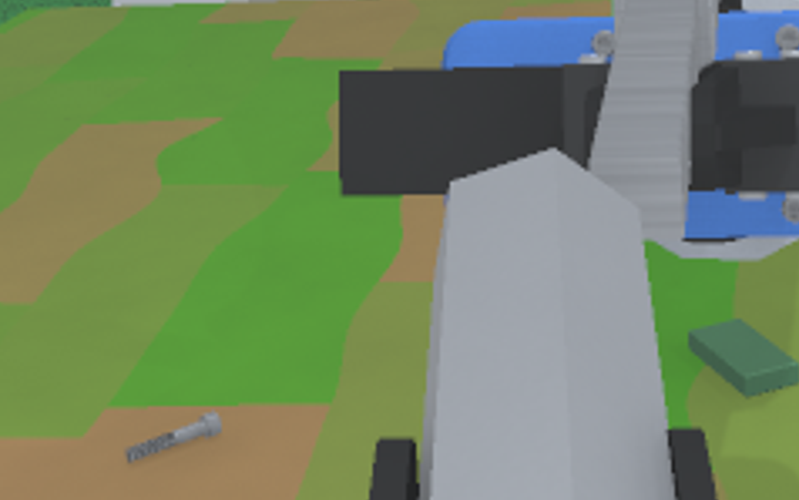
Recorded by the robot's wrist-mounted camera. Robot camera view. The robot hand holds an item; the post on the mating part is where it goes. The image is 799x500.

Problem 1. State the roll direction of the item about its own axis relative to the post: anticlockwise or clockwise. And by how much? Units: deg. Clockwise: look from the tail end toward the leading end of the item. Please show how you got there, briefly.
Across its leading end, its midline runs from (440, 269) to (631, 208)
Matched to the post, that would run from (434, 247) to (637, 230)
So it's rolled about 15° anticlockwise
=> 15° anticlockwise

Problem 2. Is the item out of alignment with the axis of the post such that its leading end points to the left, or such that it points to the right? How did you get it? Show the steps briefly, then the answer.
Leading end at (535, 239)
30 mm back along its center line: (541, 444)
If it were straight, that would be at (487, 415)
The difference has a component of 58.2 px to the right
At about 12.25 px/mm, that's 58.2 / 12.25 = 4.8 mm
Its tail end leans asin(4.8 / 30) = 9° that way, so its leading end points to the left
=> Left

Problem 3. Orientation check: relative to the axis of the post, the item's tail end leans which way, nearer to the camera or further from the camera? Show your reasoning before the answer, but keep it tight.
Leading end at (535, 239)
30 mm back along its center line: (541, 444)
If it were straight, that would be at (487, 415)
The difference has a component of 20.1 px further from the camera
At about 10.31 px/mm, that's 20.1 / 10.31 = 1.9 mm
Its tail end leans asin(1.9 / 30) = 4° that way, so its leading end points nearer to the camera
=> Further

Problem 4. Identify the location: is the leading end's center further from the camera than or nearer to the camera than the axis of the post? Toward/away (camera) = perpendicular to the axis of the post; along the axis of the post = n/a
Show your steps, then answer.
Leading end at (535, 239), post at (636, 199)
Gap along the axis ≈ 9.0 mm
Pushed straight on, it lands at (546, 198)
Its miss has a component of 18.1 px further from the camera
Scale that way ≈ 8.61 px/mm
Offset = 18.1 / 8.61 = 2.1 mm
=> Further
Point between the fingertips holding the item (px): (541, 462)
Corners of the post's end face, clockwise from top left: (587, 158), (680, 156), (684, 239), (594, 241)
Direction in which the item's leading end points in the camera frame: [-0.03, -0.42, 0.91]
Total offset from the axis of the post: 9.4 mm
